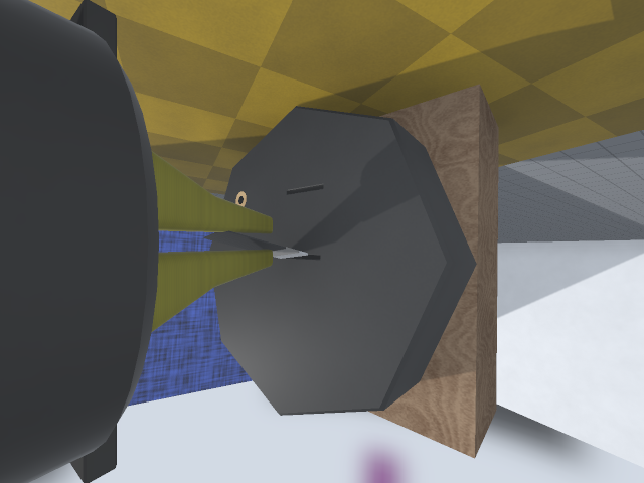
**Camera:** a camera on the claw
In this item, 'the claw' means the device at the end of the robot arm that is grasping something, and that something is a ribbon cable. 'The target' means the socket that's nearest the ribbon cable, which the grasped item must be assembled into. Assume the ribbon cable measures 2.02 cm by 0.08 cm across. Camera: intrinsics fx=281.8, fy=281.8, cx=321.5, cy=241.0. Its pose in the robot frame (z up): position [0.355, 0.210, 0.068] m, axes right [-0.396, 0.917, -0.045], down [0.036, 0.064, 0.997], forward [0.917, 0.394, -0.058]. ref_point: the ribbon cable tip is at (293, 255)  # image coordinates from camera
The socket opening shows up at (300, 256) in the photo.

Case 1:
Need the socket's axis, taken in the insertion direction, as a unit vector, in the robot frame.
[0.45, 0.89, 0.00]

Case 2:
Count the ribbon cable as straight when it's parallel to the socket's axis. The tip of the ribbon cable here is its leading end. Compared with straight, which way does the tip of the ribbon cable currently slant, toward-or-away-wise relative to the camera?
Toward the camera

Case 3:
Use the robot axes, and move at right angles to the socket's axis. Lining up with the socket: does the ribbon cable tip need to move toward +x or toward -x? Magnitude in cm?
0.18 cm -x

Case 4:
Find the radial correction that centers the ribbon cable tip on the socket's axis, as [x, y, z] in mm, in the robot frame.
[-1.8, 0.9, 0.0]

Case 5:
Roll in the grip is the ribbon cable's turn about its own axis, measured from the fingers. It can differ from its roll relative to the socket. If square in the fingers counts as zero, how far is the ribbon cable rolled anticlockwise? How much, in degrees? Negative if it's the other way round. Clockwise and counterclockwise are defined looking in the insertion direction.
7

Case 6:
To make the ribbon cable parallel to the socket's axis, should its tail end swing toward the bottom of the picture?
Yes

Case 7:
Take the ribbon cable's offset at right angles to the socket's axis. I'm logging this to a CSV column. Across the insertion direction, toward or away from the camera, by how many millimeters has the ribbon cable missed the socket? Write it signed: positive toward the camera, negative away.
-2.0

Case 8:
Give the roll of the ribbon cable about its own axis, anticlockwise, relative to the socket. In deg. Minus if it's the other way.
4
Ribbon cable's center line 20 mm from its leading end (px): (248, 243)
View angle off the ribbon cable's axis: 59 degrees
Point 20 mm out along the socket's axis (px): (261, 254)
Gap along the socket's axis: 0.22 cm
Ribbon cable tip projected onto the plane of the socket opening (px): (296, 256)
